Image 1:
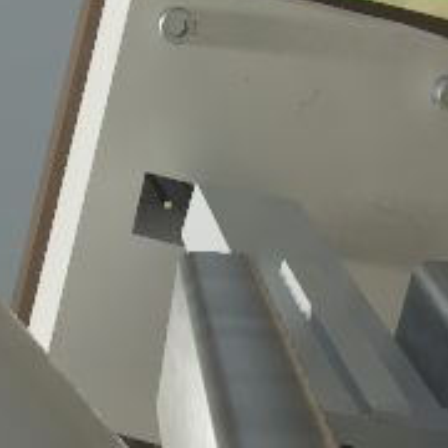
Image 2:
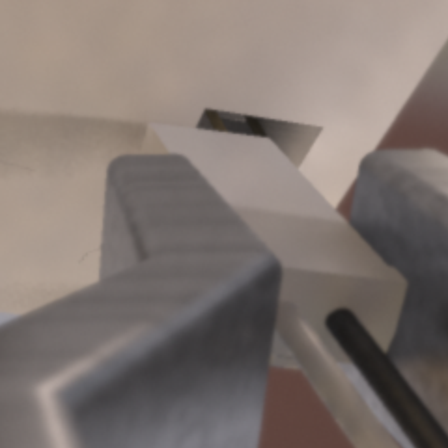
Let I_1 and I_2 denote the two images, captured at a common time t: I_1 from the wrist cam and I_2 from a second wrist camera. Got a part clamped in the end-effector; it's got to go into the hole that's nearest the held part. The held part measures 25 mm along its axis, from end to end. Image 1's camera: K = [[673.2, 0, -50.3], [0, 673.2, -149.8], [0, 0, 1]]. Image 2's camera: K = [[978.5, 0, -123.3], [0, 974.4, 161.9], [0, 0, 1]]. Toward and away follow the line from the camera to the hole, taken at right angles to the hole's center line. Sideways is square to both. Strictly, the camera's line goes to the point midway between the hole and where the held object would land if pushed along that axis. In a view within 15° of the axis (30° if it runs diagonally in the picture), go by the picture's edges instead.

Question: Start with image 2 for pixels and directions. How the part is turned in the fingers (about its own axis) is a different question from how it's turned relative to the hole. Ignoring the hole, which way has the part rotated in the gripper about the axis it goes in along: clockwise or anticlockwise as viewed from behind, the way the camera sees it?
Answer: clockwise
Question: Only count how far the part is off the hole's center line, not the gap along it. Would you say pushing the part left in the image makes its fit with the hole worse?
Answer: Yes
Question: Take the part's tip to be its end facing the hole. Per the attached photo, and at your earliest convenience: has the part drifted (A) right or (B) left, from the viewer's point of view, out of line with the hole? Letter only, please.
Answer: B
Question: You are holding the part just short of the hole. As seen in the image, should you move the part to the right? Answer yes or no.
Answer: Yes
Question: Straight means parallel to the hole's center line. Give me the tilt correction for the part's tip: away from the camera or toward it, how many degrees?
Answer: Toward the camera, 11°
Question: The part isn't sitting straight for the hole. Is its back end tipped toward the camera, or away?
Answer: Toward
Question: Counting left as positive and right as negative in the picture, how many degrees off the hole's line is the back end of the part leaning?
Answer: -6°
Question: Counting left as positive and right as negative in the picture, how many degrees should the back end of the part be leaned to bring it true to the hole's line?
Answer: 6°
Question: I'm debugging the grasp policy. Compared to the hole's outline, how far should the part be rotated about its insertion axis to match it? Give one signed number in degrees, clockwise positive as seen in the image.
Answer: 3°
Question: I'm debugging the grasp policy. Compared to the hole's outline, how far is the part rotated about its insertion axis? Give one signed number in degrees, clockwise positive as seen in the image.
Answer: -3°
